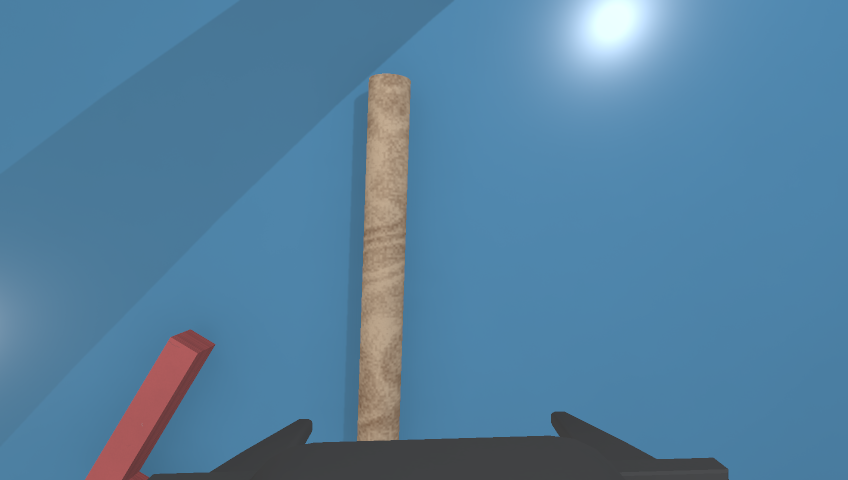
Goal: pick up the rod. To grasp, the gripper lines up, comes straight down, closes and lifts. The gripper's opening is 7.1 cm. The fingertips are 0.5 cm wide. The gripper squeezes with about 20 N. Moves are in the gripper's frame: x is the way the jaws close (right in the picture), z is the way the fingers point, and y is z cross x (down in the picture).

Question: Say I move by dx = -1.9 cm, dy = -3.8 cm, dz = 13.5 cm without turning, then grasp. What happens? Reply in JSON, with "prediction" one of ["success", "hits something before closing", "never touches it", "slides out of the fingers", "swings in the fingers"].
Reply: {"prediction": "success"}

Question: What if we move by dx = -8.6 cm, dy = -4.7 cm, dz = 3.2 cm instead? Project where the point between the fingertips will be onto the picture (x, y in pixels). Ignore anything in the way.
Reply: (189, 267)

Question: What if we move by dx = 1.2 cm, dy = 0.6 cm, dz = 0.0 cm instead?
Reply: (471, 441)

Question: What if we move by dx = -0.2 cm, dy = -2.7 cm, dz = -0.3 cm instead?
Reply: (420, 332)

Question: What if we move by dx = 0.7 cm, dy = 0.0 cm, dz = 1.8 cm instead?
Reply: (453, 401)

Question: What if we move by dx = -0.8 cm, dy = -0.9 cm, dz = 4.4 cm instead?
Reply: (409, 355)

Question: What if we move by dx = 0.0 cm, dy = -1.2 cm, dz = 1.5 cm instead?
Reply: (429, 367)

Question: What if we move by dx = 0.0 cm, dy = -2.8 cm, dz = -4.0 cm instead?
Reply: (429, 364)
